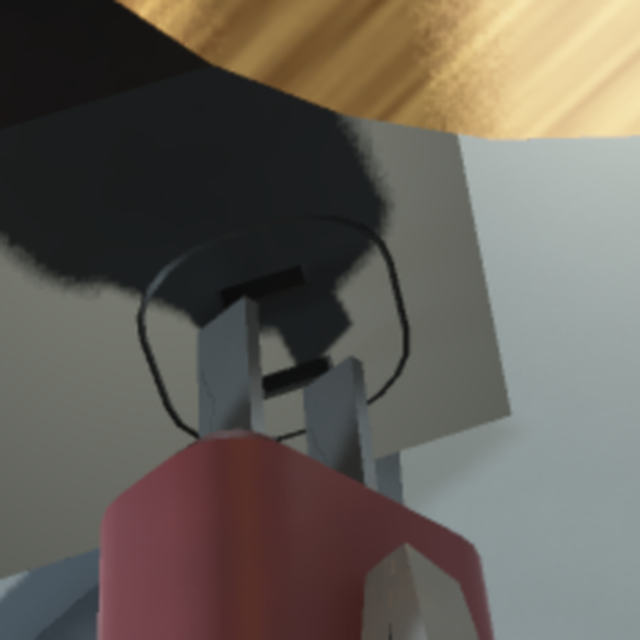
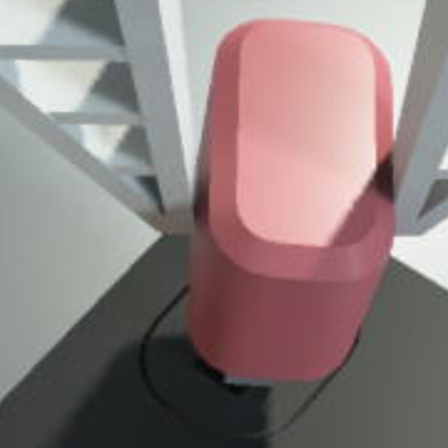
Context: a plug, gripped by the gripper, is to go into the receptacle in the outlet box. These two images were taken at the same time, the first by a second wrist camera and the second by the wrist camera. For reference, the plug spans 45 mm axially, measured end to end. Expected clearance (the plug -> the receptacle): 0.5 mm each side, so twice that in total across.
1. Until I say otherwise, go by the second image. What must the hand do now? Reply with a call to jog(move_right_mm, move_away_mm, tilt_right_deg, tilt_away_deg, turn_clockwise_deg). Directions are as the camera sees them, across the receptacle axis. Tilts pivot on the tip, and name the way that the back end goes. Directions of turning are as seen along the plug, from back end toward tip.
jog(0.2, 0.2, -8, 6, 36)

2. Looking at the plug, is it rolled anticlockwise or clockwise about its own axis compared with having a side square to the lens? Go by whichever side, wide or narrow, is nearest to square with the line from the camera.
Anticlockwise
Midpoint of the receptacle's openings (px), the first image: [277, 335]
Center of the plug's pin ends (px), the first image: [280, 344]
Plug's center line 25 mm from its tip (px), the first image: [299, 609]
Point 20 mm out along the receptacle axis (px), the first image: [332, 529]
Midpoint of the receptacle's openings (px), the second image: [251, 339]
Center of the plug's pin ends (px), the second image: [249, 335]
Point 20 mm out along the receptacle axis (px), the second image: [250, 246]
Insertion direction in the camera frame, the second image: [-0.01, 0.47, 0.88]
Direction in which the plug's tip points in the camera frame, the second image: [-0.14, 0.37, 0.92]
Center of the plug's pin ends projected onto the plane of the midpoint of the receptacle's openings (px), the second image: [249, 340]
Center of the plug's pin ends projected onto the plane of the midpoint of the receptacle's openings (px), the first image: [277, 333]
